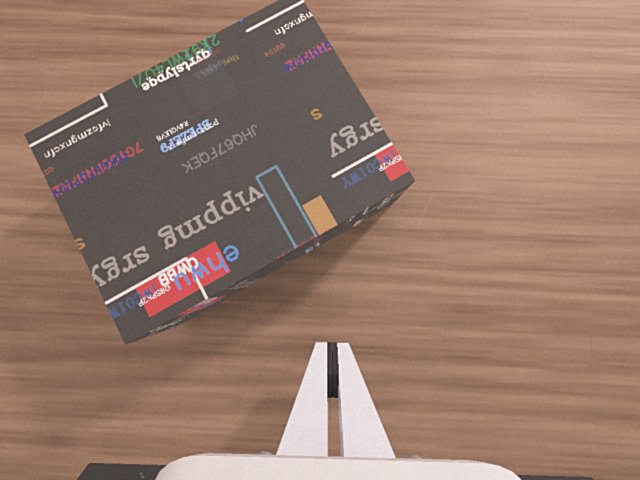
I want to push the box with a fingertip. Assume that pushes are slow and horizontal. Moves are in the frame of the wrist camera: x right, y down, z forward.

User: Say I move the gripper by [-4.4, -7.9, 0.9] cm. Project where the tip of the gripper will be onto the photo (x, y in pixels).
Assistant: [240, 181]

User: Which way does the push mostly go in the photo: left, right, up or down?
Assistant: up

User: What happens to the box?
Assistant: It slides along with almost no turn.
